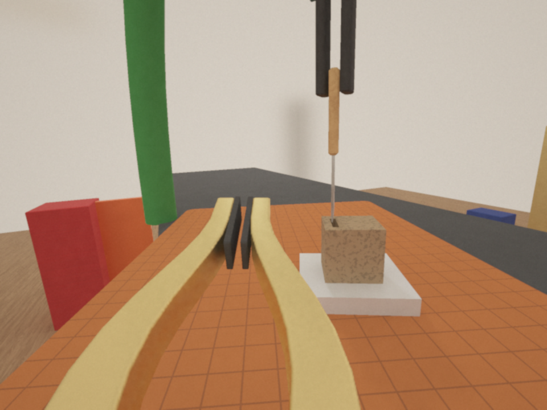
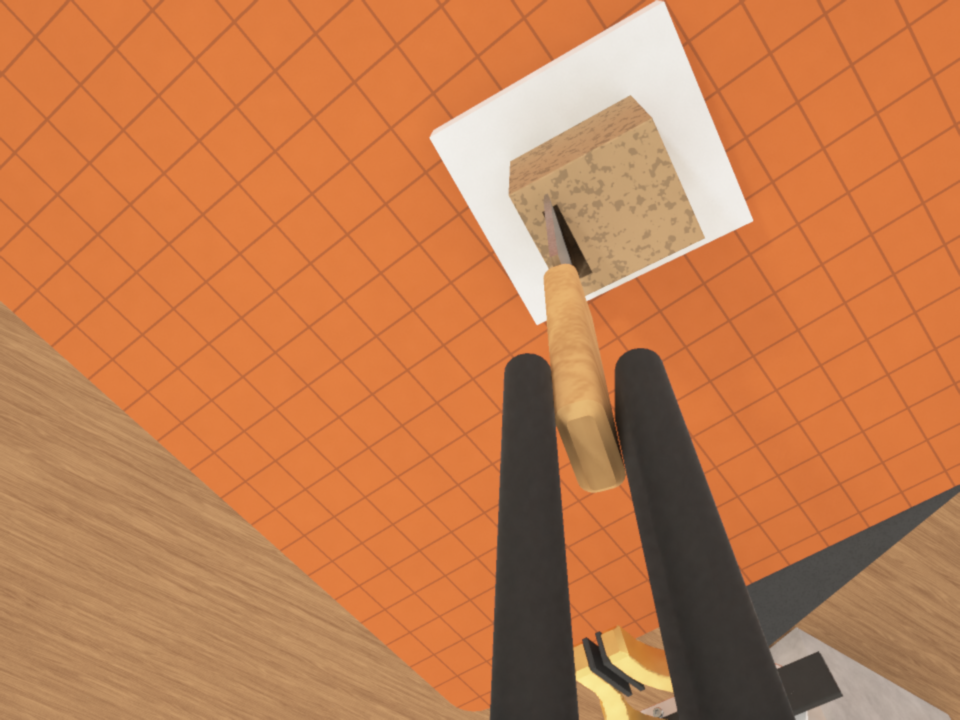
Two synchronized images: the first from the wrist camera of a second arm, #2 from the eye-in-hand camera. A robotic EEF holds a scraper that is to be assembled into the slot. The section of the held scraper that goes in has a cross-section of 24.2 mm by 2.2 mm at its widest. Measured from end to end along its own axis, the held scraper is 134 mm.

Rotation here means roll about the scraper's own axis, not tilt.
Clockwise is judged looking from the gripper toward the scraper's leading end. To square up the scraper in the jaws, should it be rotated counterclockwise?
No
